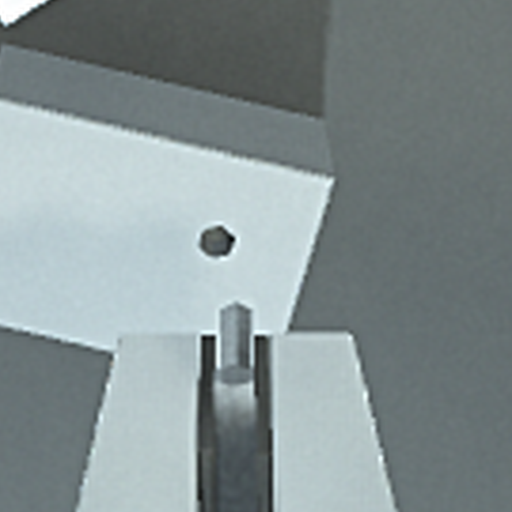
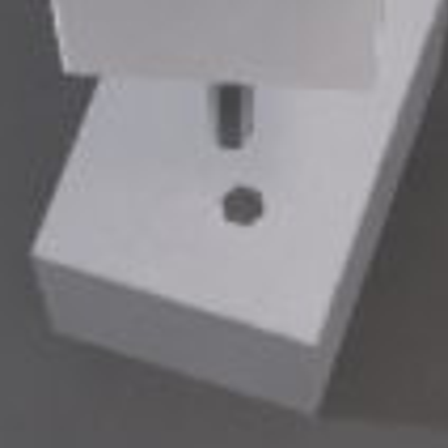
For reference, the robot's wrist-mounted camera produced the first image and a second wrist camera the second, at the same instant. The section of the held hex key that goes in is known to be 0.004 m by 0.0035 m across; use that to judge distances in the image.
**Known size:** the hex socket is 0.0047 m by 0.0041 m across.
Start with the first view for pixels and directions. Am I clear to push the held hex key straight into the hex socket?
Not yet. Twist the held hex key 15 degrees clockwise, as seen from its rear end. Shift the held hex key 0.19 cm to the left and 0.06 cm nearer to the camera. Then slide it straight in.
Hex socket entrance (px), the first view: [216, 241]
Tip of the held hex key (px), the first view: [236, 316]
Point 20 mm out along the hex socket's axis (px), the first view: [218, 317]
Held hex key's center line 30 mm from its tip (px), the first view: [236, 453]
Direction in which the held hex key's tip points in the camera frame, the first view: [0.11, -0.31, 0.95]
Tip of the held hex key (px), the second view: [230, 132]
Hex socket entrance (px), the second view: [243, 205]
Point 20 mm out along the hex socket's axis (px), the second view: [237, 106]
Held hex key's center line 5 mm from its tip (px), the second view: [230, 104]
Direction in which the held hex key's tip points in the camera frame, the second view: [0.00, 0.26, 0.97]
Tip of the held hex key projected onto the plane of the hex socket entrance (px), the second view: [236, 223]
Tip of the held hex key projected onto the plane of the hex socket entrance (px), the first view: [232, 246]
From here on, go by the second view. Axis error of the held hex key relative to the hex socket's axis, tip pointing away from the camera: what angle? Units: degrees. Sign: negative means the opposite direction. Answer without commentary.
-1
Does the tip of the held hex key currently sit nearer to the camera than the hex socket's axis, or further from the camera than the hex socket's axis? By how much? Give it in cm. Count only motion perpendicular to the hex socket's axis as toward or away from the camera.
Nearer, 0.19 cm
